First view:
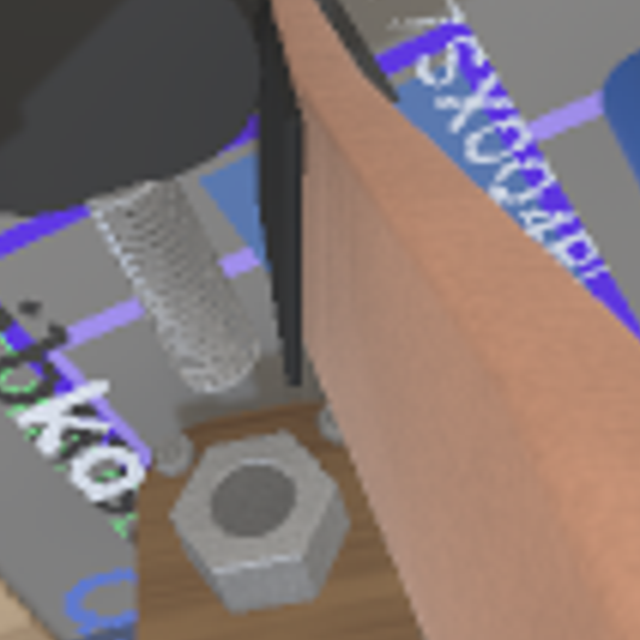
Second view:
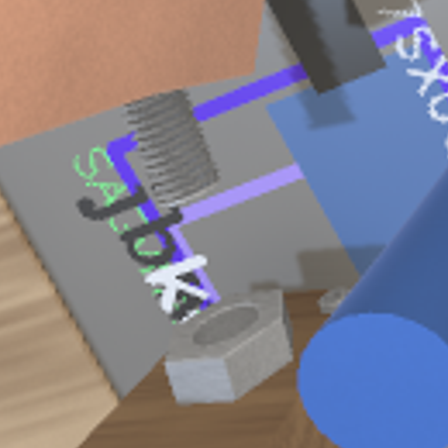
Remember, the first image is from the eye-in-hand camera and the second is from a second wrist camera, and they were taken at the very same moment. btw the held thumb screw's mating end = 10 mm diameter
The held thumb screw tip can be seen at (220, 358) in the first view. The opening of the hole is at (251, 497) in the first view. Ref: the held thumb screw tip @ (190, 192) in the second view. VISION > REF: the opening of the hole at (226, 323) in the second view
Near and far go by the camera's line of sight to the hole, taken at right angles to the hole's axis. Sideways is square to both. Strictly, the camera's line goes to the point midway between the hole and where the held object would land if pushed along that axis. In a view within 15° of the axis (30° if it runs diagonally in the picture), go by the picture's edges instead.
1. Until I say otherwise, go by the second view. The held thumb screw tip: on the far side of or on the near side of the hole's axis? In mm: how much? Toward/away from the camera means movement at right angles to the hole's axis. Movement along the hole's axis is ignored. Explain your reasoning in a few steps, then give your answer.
The second view: tip at (190, 192), hole at (226, 323)
The first view: tip at (220, 358), hole at (251, 497)
Let g be the gap along the axis, d the offset away from the second view's camera, and s the offset to the right in the second view
s ≈ 0.6 mm
In the second view it looks 22.4 mm out along the axis: 0.88 g + 0.47 d = 22.4
In the first view it looks 2.1 mm across the axis (right is positive): -0.44 d + 0.9 s = 2.1
Solving: g = 27.3 mm, d = -3.5 mm
So: 3.5 mm to the near side

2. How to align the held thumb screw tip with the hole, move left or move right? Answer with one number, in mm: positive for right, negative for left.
-0.6

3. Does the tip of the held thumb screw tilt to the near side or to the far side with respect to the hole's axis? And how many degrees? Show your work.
If it were straight, the held thumb screw would be seen about 70° from end-on
It's seen about 75° from end-on
Its rear end leans 75 - 70 = 5° to the far side, so its tip points to the near side
So: 5° to the near side

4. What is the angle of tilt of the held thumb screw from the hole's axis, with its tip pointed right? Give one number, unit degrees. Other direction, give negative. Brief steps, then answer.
Tip at (190, 192)
10 mm back along its center line: (169, 139)
If it were straight, that would be at (174, 138)
The difference has a component of 5.1 px left
At about 7.13 px/mm, that's 5.1 / 7.13 = 0.7 mm
Its rear end leans asin(0.7 / 10) = 4° that way, so its tip points right
So: 4
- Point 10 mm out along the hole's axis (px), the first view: (232, 444)
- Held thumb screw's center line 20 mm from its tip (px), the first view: (153, 231)
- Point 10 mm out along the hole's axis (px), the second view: (211, 274)
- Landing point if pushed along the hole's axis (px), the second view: (232, 331)
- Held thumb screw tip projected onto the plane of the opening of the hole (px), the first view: (275, 510)
